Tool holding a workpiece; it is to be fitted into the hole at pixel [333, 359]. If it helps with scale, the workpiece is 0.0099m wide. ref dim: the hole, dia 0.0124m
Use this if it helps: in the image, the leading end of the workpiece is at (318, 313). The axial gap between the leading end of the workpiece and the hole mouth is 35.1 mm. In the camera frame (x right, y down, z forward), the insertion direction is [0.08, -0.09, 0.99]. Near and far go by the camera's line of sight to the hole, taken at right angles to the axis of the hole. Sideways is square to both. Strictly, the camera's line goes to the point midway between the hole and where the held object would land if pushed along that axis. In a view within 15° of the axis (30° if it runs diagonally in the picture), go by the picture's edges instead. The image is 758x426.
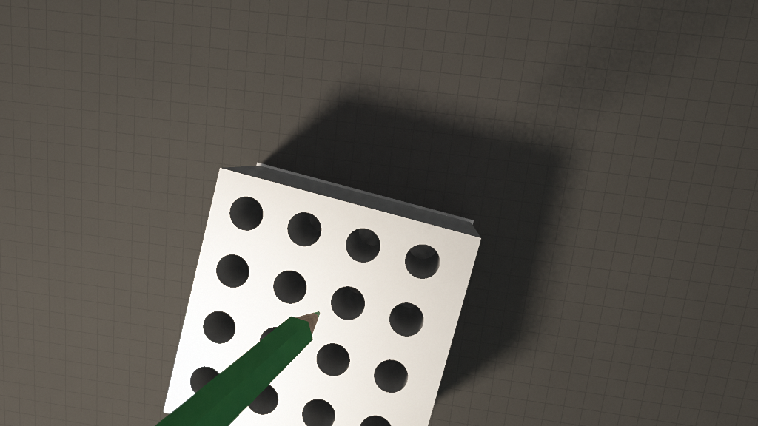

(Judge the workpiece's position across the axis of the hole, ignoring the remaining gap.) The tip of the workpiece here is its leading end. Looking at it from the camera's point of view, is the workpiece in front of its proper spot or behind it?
front
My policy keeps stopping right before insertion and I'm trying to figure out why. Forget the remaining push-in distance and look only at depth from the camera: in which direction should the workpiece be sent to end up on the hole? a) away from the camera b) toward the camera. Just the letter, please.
a
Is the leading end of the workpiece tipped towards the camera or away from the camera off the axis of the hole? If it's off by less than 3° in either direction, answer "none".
Towards
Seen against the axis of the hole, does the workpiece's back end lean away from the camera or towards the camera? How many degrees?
4° away
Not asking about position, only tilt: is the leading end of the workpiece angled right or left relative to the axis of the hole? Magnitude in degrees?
6° right
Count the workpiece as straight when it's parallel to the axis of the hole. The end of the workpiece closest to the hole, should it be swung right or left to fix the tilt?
It should be swung left.
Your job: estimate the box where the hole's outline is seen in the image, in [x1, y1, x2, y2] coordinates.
[316, 343, 349, 376]
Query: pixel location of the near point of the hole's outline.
(341, 345)
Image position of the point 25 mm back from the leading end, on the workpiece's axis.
(289, 339)
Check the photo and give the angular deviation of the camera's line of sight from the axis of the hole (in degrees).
21
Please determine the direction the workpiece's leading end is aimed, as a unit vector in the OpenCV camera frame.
[0.21, -0.11, 0.97]
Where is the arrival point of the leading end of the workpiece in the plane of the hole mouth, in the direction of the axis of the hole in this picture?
(336, 287)
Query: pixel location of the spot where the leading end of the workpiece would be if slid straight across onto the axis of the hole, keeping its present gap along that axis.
(314, 399)
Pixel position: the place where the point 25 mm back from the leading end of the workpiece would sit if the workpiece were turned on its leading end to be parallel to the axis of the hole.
(300, 338)
